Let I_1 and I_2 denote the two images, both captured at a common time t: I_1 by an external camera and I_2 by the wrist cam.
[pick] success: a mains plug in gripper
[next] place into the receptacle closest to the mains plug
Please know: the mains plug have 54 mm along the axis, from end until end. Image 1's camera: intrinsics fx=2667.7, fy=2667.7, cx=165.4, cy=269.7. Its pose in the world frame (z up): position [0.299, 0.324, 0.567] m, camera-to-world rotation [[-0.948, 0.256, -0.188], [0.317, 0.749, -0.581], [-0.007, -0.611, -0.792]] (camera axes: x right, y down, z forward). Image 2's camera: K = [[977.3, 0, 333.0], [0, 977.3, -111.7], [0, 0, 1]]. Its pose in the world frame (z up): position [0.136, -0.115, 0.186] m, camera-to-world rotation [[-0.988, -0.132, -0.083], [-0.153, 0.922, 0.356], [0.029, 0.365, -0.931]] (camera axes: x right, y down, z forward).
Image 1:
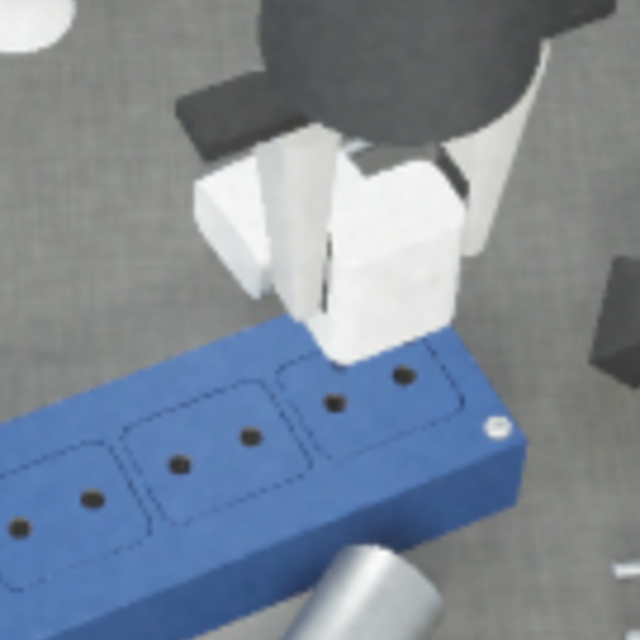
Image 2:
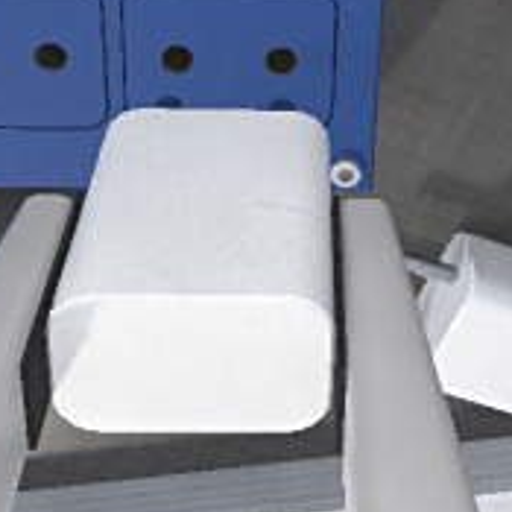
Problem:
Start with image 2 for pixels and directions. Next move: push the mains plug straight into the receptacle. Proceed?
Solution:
Yes. It's lined up and straight, so push it straight in.
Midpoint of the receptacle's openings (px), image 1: (369,389)
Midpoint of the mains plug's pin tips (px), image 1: (374,352)
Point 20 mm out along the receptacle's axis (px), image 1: (374,341)
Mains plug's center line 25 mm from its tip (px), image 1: (379,290)
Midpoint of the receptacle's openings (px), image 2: (229,60)
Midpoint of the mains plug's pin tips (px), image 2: (226,105)
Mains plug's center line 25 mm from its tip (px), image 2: (213,203)
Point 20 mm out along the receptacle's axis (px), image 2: (221,124)
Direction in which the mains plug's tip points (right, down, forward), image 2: [-0.03, -0.36, 0.93]
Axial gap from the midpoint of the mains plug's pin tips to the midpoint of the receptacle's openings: 14.8 mm
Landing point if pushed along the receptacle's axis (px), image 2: (232,59)
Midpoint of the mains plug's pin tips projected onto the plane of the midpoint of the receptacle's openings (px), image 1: (371,388)
